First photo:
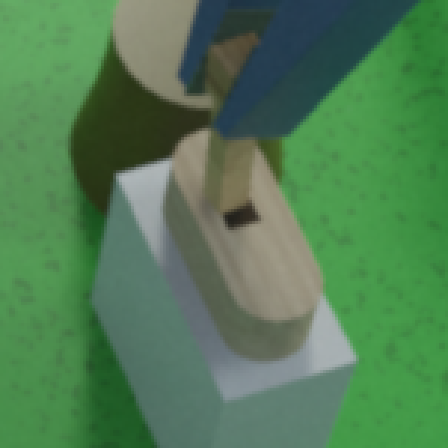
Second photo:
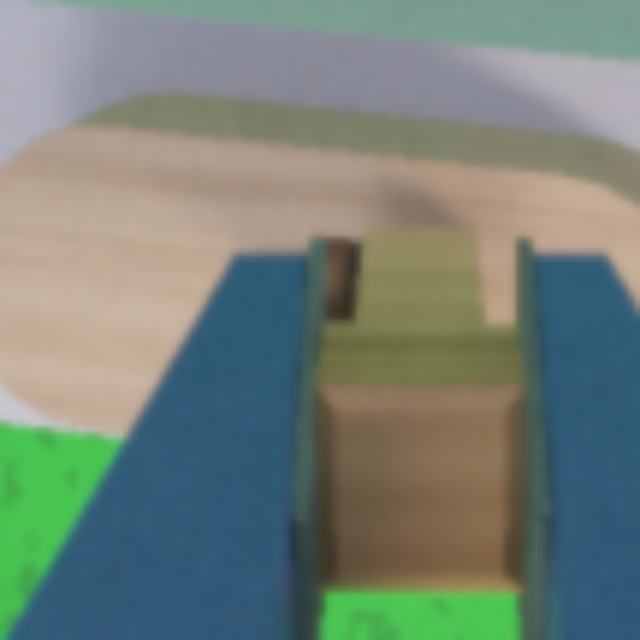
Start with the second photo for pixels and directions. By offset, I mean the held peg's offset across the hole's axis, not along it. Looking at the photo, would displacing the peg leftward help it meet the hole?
Yes
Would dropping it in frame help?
Yes
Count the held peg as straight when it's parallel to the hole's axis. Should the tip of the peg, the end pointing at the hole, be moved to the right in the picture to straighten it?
Yes
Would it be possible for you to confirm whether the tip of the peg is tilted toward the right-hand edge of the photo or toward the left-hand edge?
It is tilted toward the left-hand edge.
